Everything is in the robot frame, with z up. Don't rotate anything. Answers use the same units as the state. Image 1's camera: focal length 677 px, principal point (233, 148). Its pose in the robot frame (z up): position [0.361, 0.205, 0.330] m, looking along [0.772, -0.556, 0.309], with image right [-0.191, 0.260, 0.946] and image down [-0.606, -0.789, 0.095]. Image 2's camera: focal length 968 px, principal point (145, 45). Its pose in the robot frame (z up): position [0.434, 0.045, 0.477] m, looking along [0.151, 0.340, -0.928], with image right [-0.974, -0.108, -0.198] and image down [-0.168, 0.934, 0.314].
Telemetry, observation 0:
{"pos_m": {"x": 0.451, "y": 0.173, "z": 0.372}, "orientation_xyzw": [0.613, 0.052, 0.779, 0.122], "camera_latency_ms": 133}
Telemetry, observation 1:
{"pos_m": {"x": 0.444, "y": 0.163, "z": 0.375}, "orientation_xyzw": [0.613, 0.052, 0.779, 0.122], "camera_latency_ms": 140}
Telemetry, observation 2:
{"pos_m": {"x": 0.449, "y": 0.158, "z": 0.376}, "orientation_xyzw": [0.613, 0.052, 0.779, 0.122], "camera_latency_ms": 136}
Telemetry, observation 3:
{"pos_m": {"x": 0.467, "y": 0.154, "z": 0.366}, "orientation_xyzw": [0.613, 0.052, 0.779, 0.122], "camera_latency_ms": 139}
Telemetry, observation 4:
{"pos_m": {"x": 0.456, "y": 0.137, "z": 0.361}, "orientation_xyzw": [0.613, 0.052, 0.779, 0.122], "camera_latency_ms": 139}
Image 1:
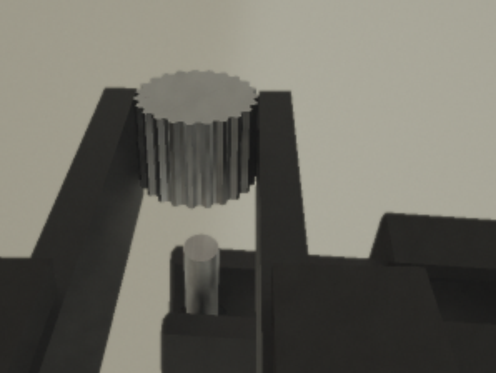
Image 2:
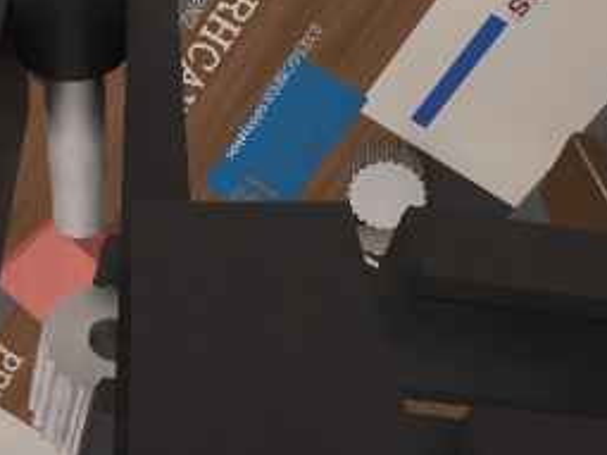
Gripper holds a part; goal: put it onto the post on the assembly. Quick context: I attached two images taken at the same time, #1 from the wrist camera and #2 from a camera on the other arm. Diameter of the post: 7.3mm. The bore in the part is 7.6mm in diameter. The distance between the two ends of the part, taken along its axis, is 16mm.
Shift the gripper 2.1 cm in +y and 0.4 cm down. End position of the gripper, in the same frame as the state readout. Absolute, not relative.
{"x": 0.456, "y": 0.158, "z": 0.357}
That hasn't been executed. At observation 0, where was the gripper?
{"x": 0.451, "y": 0.173, "z": 0.372}
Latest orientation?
[0.613, 0.052, 0.779, 0.122]
